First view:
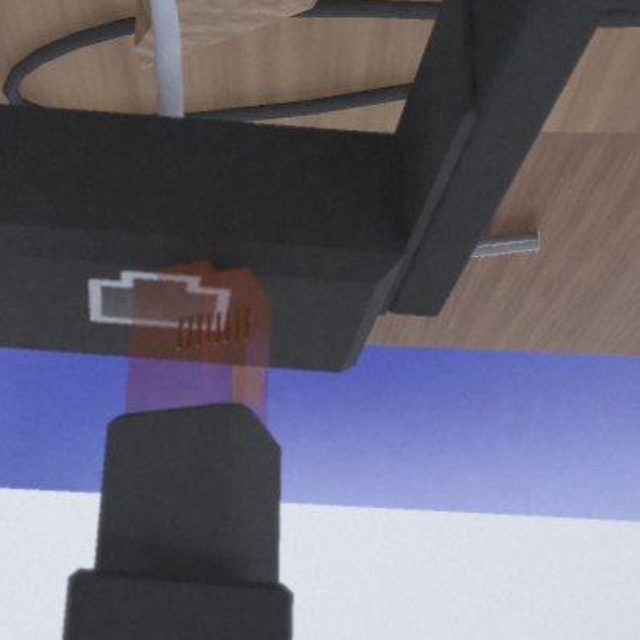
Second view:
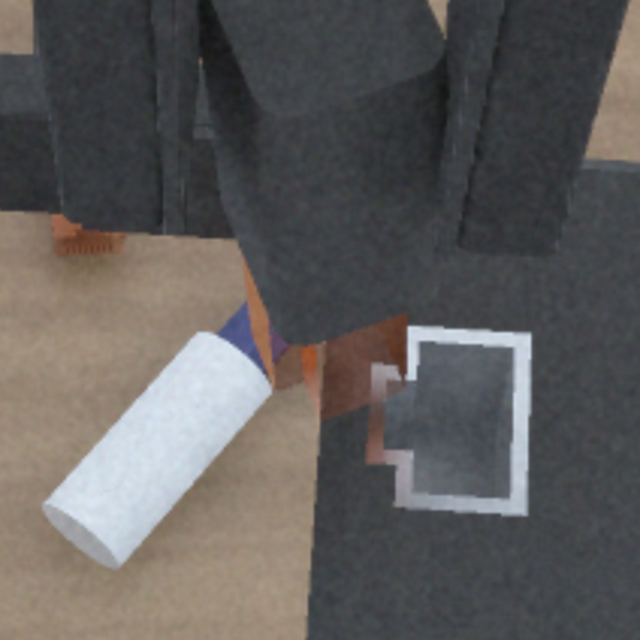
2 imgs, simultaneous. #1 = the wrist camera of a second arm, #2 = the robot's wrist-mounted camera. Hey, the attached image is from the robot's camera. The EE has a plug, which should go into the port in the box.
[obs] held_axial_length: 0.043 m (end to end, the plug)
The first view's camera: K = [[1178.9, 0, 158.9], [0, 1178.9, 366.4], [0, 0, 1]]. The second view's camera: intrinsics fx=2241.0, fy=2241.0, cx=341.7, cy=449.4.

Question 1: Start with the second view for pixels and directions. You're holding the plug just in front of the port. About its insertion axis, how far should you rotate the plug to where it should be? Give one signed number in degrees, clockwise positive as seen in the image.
+24°
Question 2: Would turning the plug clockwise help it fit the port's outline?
Yes.
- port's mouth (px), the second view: (463, 419)
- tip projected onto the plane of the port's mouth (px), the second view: (333, 358)
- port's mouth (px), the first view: (158, 305)
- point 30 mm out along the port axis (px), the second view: (503, 223)
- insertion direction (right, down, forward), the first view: [0.07, -0.91, 0.41]
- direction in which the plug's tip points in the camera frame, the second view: [0.02, 0.39, 0.92]
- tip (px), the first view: (203, 291)
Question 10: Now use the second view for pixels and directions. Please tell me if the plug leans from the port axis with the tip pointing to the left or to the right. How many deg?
3° right
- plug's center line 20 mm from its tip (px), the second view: (328, 205)
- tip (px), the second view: (334, 339)
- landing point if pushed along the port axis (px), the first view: (204, 262)
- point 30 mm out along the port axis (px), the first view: (137, 584)
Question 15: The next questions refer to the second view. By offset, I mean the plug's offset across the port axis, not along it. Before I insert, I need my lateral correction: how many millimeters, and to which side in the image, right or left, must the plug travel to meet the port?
10.1 mm, right
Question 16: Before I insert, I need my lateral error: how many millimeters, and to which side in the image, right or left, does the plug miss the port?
10.1 mm, left
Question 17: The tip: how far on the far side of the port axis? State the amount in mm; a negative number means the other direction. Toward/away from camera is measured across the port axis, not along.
3.5
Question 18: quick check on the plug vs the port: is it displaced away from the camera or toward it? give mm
away from the camera, 3.5 mm
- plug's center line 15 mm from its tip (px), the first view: (195, 432)
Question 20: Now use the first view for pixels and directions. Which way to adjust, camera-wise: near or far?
Far.
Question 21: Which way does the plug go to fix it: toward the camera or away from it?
Away from the camera, 9.8 mm.
